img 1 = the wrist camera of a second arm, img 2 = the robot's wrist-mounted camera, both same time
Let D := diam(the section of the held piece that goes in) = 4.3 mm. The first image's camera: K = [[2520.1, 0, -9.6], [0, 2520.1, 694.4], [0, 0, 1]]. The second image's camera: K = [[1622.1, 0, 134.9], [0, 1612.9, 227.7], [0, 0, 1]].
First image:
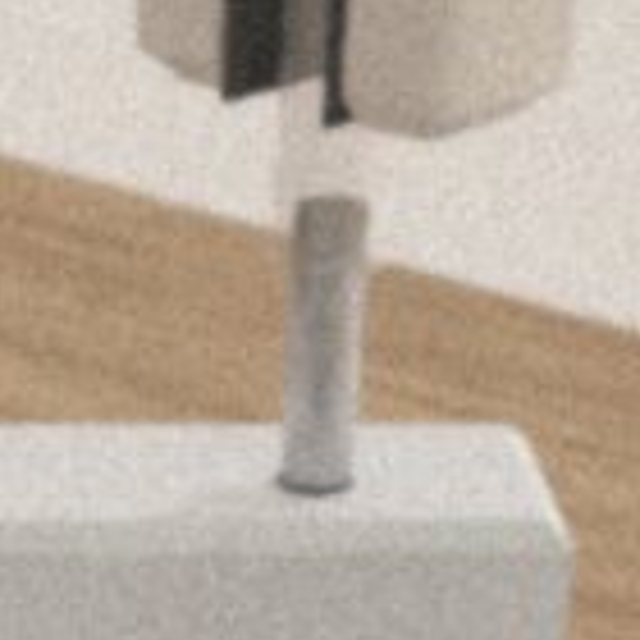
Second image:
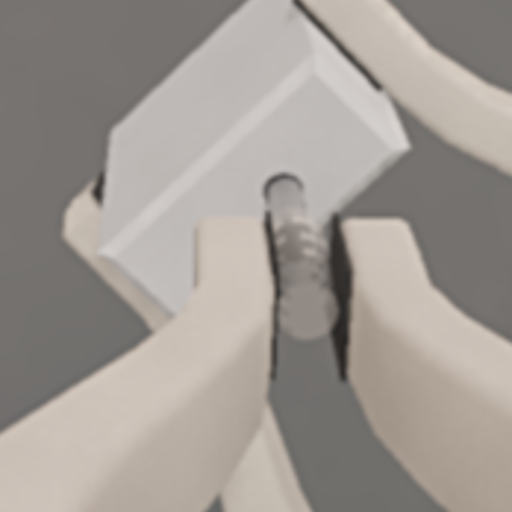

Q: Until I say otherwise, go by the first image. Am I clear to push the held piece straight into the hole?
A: Yes. It's lined up and straight, so push it straight in.
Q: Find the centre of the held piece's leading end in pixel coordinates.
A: x=315, y=472
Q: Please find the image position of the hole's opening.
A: x=313, y=480
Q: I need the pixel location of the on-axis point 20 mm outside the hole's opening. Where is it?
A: x=333, y=152
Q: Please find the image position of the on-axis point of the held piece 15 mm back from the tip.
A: x=330, y=229
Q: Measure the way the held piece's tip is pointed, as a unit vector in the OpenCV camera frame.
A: [0.01, 0.88, 0.48]
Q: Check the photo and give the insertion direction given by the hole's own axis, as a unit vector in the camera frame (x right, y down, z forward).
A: [0.00, 0.88, 0.48]
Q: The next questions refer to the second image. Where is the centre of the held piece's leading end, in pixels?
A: x=284, y=194
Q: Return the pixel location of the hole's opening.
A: x=283, y=192
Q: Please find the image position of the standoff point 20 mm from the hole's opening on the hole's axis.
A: x=295, y=255
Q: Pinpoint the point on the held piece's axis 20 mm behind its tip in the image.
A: x=296, y=257
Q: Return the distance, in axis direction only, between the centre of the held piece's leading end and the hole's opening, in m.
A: 0.0006
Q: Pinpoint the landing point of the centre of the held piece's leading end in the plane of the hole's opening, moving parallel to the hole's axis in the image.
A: x=284, y=192
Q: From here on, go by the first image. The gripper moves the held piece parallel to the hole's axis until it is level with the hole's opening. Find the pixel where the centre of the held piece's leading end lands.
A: x=315, y=481
